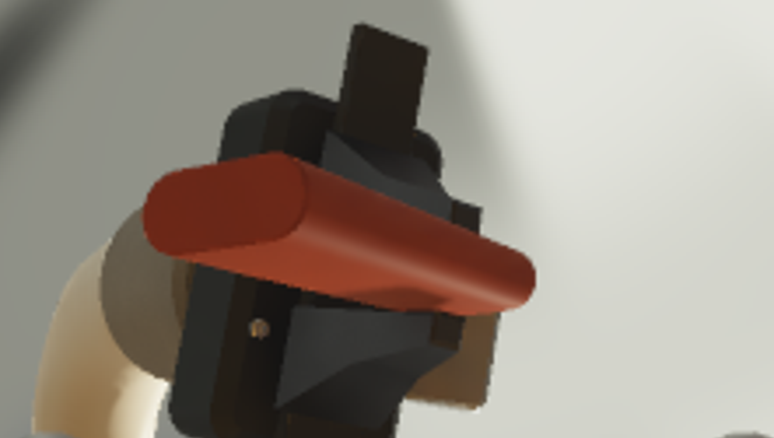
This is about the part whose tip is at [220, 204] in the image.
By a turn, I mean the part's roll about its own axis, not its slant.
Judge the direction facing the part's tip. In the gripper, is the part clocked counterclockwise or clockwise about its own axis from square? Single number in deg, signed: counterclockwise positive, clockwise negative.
12
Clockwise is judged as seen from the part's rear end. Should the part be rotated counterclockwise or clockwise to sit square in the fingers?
counterclockwise
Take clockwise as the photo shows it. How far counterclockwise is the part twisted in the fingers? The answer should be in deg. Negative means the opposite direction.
12
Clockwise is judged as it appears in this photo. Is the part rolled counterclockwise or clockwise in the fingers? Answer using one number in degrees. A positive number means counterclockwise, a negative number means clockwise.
12
